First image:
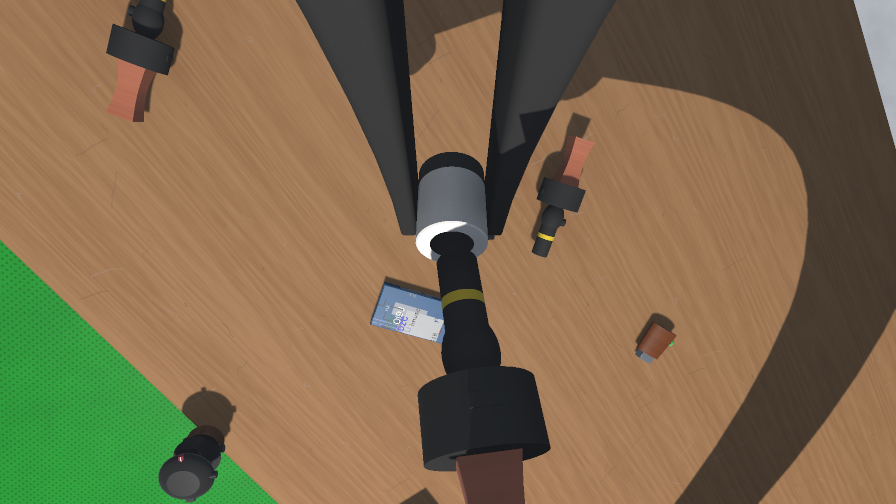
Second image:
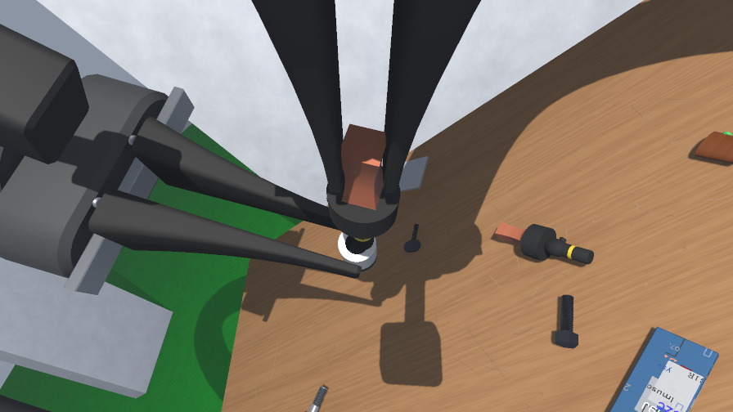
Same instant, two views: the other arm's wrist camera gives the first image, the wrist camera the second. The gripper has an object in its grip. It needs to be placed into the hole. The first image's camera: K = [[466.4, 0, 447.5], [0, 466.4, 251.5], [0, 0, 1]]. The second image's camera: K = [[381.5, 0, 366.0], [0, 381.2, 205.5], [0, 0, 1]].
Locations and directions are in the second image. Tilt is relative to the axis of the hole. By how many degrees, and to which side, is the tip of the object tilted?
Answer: 5° to the left
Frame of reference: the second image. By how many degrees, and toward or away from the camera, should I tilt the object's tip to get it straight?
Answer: 5 degrees, away from the camera.
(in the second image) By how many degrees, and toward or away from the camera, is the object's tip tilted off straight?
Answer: 5 degrees, toward the camera.
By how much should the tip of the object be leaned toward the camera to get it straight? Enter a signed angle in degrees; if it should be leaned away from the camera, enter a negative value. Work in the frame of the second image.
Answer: -5°
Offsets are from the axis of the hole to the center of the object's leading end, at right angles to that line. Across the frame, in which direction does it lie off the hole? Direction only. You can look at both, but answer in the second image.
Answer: right
